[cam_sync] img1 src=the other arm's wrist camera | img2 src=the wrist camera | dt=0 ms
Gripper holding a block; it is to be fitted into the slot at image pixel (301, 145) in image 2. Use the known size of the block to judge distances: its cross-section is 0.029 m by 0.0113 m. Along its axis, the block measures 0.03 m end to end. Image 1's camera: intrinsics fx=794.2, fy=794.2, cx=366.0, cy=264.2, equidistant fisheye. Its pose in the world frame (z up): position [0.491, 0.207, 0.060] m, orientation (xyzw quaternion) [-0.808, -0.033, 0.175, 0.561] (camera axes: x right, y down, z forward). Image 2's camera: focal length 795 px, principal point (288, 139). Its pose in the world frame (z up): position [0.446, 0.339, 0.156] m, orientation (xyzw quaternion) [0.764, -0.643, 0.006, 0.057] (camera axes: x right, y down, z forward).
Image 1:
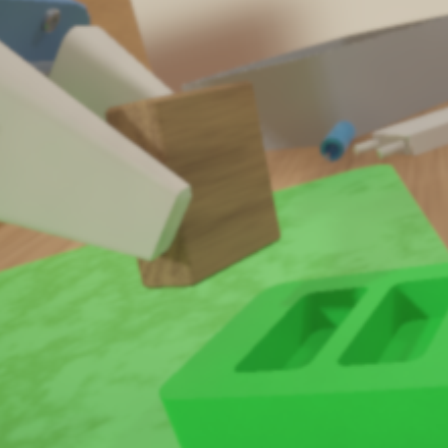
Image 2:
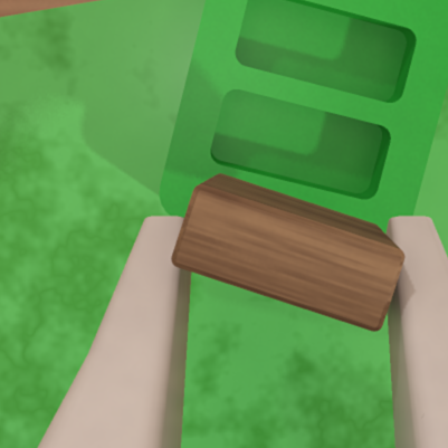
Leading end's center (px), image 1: (216, 263)
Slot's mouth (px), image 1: (305, 326)
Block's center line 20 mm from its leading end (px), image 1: (193, 151)
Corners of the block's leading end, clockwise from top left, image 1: (146, 289), (236, 244), (279, 241), (193, 287)
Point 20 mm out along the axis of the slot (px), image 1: (272, 217)
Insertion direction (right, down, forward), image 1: [0.25, 0.92, 0.31]
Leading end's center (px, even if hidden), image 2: (288, 230)
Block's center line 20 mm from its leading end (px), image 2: (288, 247)
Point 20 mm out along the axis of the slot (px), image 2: (314, 155)
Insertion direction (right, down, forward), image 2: [-0.08, -0.08, 0.99]
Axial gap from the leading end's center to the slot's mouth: 13.4 mm
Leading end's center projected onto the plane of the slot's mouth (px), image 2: (282, 216)
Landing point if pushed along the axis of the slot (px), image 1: (239, 332)
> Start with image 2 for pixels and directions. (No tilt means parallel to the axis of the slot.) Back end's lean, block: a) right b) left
b
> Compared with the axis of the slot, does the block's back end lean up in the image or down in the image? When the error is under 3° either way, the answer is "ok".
Up
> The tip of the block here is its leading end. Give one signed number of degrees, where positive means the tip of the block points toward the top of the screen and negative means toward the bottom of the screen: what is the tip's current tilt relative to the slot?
-4.2
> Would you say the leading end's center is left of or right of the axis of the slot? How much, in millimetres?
3.6 mm left
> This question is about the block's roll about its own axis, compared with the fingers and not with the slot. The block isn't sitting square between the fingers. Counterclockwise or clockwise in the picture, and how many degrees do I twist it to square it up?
Counterclockwise, 18.2°
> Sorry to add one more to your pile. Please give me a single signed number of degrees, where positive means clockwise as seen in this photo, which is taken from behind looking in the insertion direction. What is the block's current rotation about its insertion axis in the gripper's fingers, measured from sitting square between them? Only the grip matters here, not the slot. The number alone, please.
18.2
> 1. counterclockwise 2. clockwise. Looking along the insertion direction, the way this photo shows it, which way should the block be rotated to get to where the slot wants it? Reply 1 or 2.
1
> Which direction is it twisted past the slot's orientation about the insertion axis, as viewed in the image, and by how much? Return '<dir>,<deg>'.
clockwise,4.1
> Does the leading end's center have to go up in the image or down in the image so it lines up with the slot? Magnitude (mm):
13.2 mm up
